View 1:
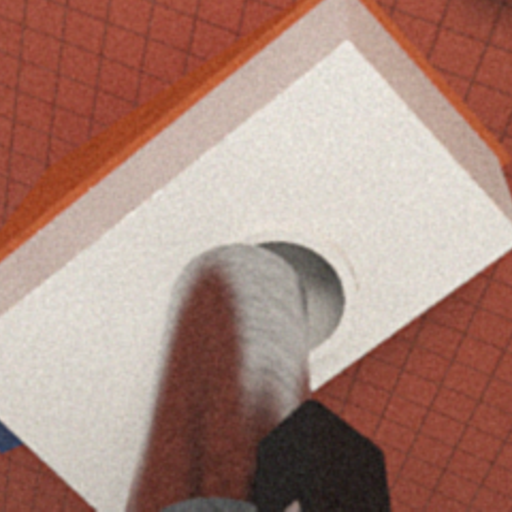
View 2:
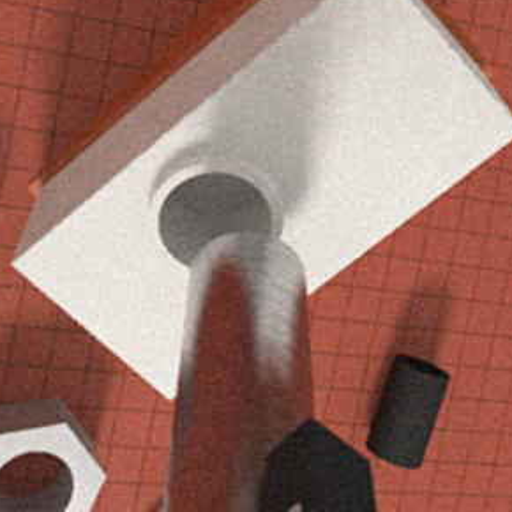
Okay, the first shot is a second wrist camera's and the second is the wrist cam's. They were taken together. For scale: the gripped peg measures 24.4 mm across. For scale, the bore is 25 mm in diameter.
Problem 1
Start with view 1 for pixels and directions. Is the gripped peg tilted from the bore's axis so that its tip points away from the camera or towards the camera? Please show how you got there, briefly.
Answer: Tip at (238, 308)
50 mm back along its center line: (223, 481)
If it were straight, that would be at (212, 509)
The difference has a component of 27.7 px towards the camera
At about 6.17 px/mm, that's 27.7 / 6.17 = 4.5 mm
Its back end leans asin(4.5 / 50) = 5° that way, so its tip points away from the camera
Answer: Away
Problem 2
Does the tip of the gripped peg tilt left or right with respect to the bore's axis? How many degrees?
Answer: Left, 1°
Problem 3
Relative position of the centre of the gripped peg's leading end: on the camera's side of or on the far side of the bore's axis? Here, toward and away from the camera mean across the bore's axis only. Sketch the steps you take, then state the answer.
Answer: View 1: tip at (238, 308), bore at (278, 300)
View 2: tip at (247, 280), bore at (215, 224)
Let g be the gap along the axis, d the offset away from view 1's camera, and s the offset to the right in view 1
s ≈ -7.2 mm
In view 1 it looks 1.8 mm out along the axis: 0.52 g + 0.85 d + 0.03 s = 1.8
In view 2 it looks 11.4 mm out along the axis: 0.49 g - 0.87 d - 0.03 s = 11.4
Solving: g = 13.0 mm, d = -5.6 mm
Answer: Camera's side
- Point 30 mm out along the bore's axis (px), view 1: (272, 399)
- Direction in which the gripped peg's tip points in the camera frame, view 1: [0.01, -0.21, 0.98]
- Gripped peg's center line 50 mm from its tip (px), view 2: (243, 473)
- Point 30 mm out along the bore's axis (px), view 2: (212, 302)
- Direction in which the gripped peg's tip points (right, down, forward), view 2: [-0.02, -0.45, 0.89]
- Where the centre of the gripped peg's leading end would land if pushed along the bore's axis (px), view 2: (246, 248)
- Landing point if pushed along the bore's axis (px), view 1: (242, 270)
